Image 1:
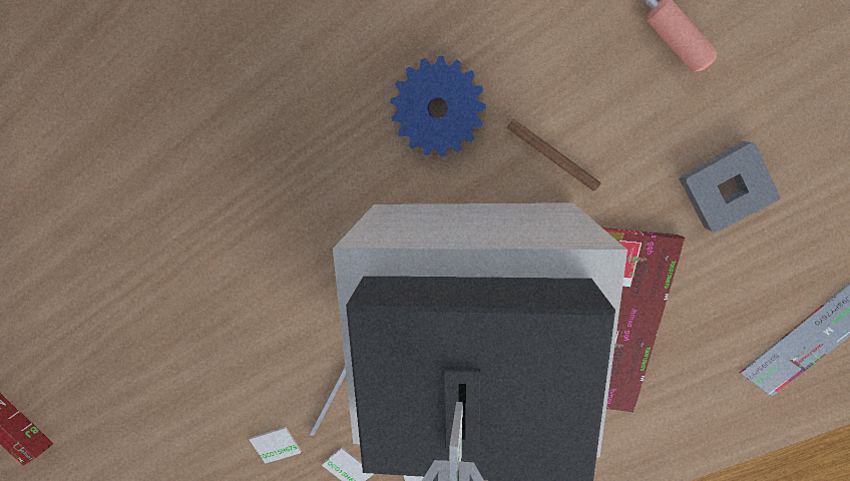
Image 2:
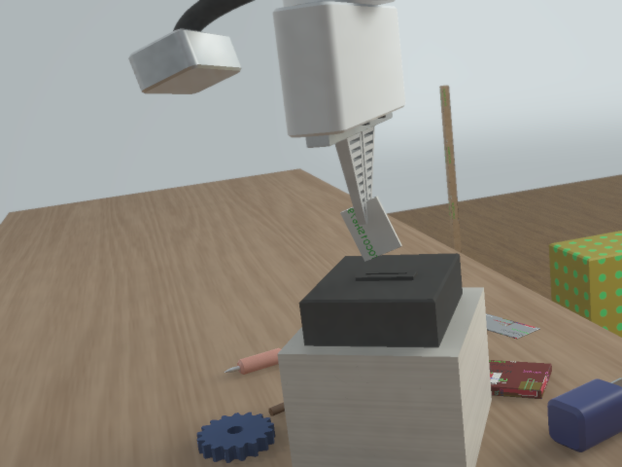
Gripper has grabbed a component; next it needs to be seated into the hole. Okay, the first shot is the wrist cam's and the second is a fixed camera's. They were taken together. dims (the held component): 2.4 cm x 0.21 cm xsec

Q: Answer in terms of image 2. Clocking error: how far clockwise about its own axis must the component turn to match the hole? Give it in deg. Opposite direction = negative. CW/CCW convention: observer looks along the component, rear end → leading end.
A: -1
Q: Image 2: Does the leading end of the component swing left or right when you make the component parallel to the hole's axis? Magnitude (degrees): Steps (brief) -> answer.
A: Leading end at (383,253)
20 mm back along its center line: (367,223)
If it were straight, that would be at (380,219)
The difference has a component of 12.5 px left
At about 1.76 px/mm, that's 12.5 / 1.76 = 7.1 mm
Its rear end leans asin(7.1 / 20) = 21° that way, so its leading end points right
=> 21° left
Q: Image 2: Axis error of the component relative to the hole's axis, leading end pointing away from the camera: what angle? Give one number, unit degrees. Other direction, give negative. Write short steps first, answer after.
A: If it were straight, the component would be seen about 75° from end-on
It's seen about 79° from end-on
Its rear end leans 79 - 75 = 4° away from the camera, so its leading end points toward the camera
=> -4
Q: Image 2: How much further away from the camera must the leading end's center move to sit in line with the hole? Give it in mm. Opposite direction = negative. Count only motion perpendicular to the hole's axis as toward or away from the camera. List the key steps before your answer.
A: Image 2: leading end at (383,253), hole at (386,273)
Image 1: leading end at (458,438), hole at (462,412)
Let g be the gap along the axis, d the offset away from image 2's camera, and s the offset to the right in image 2
s ≈ -0.4 mm
In image 2 it looks 11.4 mm out along the axis: 0.96 g + 0.28 d = 11.4
In image 1 it looks -1.1 mm across the axis (right is positive): 0.97 d + 0.26 s = -1.1
Solving: g = 12.2 mm, d = -1.0 mm
=> 1.0
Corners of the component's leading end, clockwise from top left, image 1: (456,401), (462,401), (460,476), (454,476)
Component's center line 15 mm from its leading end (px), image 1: (456,461)
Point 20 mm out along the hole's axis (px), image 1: (461,459)
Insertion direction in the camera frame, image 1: [0.10, -0.30, 0.95]
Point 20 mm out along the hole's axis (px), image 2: (382,240)
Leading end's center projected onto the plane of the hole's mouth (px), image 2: (385,274)
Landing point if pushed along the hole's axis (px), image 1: (459,412)
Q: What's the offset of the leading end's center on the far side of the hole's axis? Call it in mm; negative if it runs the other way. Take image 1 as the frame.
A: -0.1
